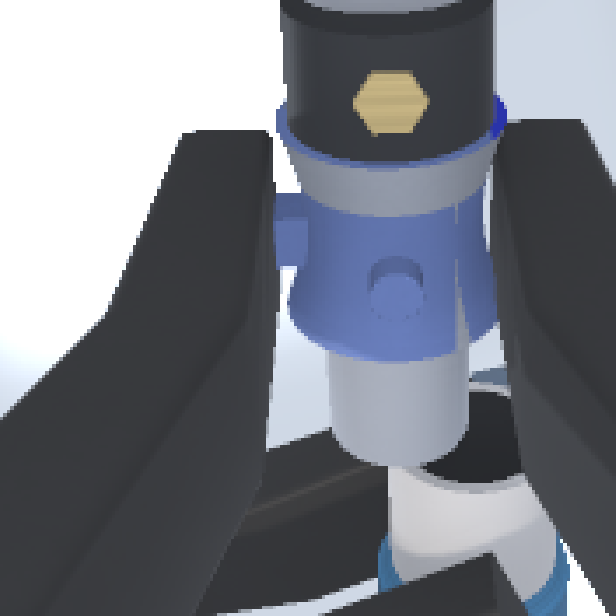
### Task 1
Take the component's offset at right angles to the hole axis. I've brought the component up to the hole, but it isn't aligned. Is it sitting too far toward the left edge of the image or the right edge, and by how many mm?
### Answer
The left edge, 7.0 mm

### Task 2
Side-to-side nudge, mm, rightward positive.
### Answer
7.0 mm

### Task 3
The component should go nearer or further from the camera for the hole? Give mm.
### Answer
Further, 5.2 mm.

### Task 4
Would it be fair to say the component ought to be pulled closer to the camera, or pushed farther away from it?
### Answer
pushed
